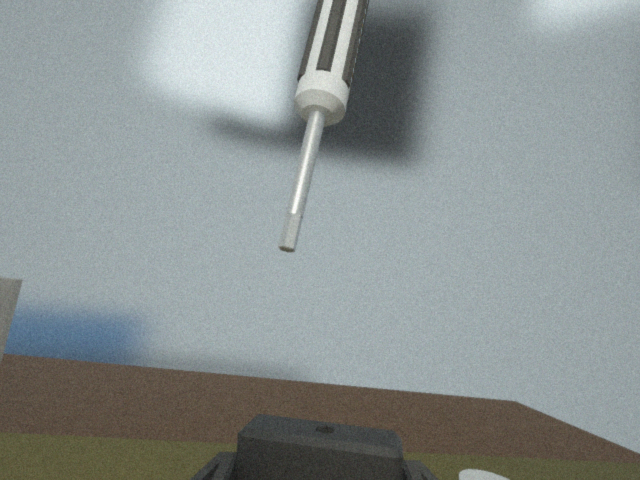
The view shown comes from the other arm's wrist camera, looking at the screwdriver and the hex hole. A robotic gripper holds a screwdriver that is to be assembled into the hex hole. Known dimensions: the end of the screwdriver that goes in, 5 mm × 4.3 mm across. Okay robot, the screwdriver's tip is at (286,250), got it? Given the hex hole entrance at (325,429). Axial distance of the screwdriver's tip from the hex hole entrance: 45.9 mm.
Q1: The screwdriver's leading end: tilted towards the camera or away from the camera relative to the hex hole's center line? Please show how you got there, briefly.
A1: If it were straight, the screwdriver would be seen about 97° from end-on
It's seen about 106° from end-on
Its rear end leans 106 - 97 = 9° away from the camera, so its leading end points towards the camera
Answer: Towards
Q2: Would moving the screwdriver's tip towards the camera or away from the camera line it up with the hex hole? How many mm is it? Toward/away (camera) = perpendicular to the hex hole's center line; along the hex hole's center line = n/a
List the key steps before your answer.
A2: Leading end at (286,250), hex hole at (325,429)
Gap along the axis ≈ 45.9 mm
Pushed straight in, it lands at (273,430)
Its miss has a component of 3.6 px towards the camera
Scale that way ≈ 1.46 px/mm
Offset = 3.6 / 1.46 = 2.5 mm
Answer: Away, 2.5 mm
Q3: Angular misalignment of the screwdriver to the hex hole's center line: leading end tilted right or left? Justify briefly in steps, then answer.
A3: Leading end at (286,250)
50 mm back along its center line: (320,101)
If it were straight, that would be at (297,81)
The difference has a component of 23.4 px right
At about 3.29 px/mm, that's 23.4 / 3.29 = 7.1 mm
Its rear end leans asin(7.1 / 50) = 8° that way, so its leading end points left
Answer: Left
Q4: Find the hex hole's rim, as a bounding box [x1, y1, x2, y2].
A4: [315, 426, 334, 433]
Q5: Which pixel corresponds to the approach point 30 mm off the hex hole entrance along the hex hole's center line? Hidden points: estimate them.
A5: (330,311)
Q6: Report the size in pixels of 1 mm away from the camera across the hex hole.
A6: 1.4
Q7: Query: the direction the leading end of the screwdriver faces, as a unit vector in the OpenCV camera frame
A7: [-0.19, 0.93, -0.31]
